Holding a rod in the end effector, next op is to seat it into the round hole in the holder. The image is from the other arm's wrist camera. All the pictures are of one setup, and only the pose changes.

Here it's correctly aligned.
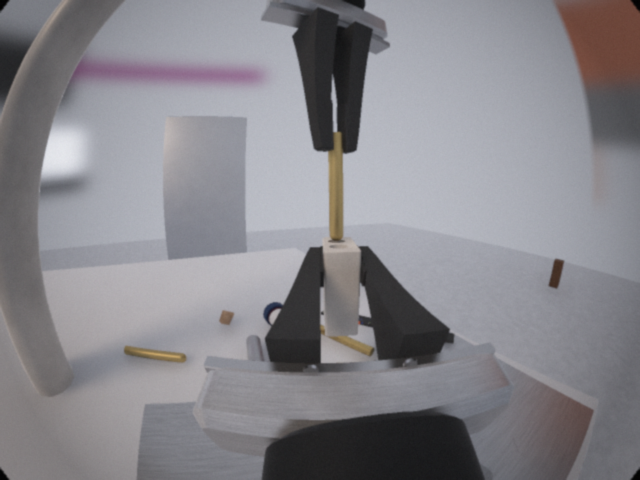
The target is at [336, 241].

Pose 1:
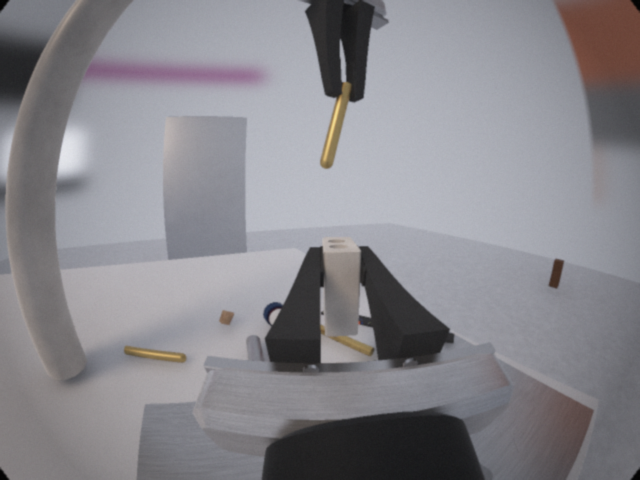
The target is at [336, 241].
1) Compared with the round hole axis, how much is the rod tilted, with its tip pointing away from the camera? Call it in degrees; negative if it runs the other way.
-9
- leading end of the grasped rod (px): [325, 168]

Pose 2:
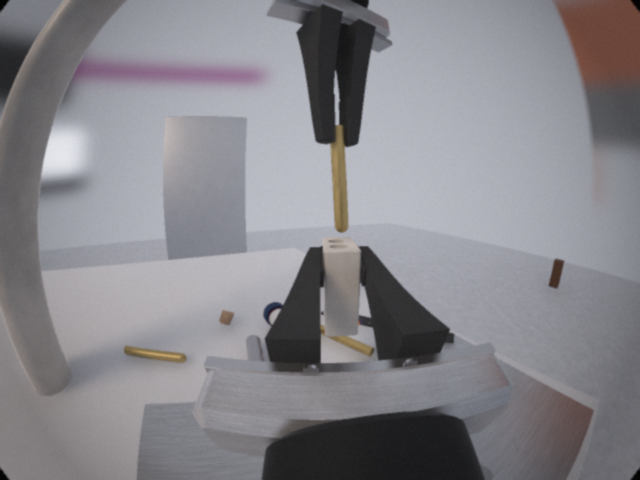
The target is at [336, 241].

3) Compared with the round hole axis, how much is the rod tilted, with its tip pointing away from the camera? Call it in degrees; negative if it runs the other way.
1
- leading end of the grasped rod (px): [341, 232]

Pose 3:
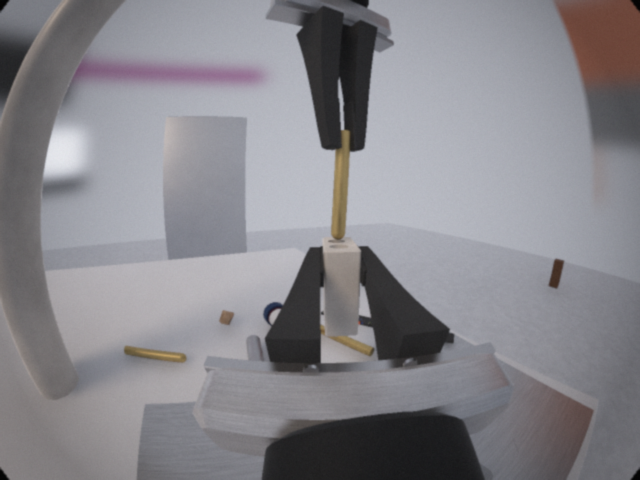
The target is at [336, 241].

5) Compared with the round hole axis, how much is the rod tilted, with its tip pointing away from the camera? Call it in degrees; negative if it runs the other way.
-2
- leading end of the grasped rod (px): [337, 239]

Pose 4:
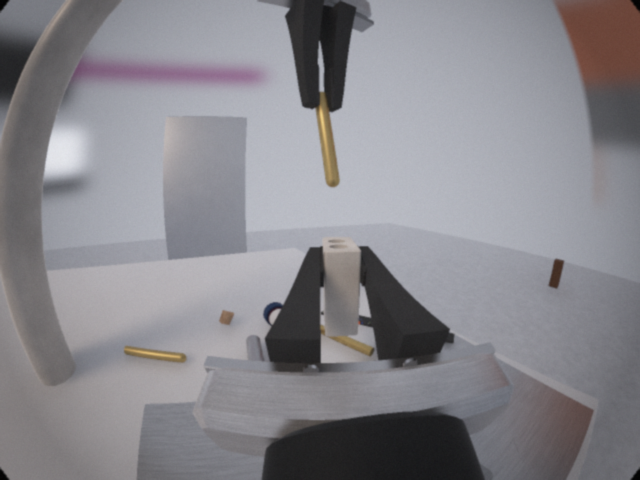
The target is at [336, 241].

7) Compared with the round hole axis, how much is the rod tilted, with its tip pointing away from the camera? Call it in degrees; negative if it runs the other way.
-9
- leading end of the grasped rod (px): [333, 187]

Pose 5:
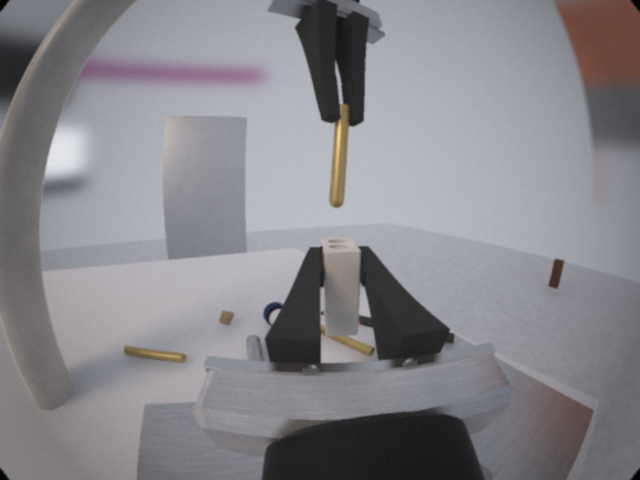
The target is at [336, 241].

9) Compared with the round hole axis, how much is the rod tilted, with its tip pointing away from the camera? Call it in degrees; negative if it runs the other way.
-10
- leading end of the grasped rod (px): [336, 207]

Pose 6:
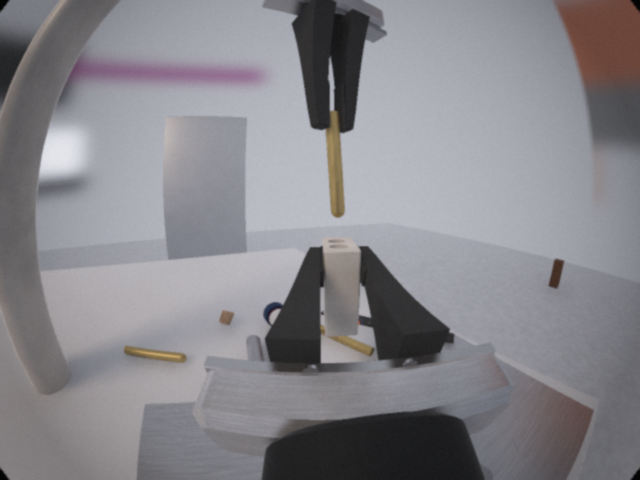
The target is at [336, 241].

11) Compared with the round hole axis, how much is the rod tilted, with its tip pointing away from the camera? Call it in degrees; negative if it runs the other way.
2
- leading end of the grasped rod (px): [338, 217]

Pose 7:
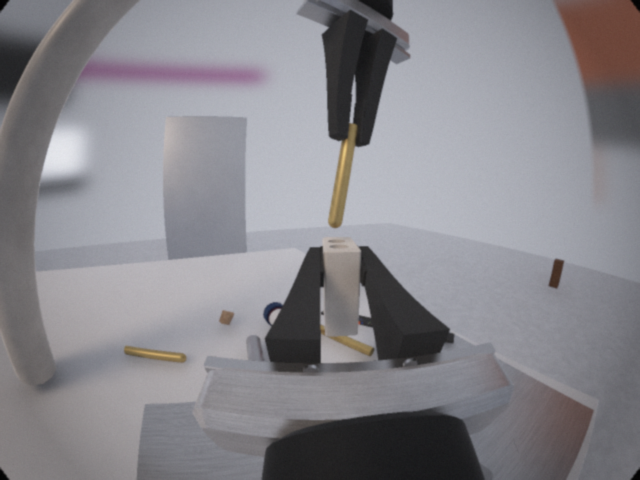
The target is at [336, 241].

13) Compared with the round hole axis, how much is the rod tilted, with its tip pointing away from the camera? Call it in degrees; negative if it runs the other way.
-7
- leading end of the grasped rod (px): [333, 228]
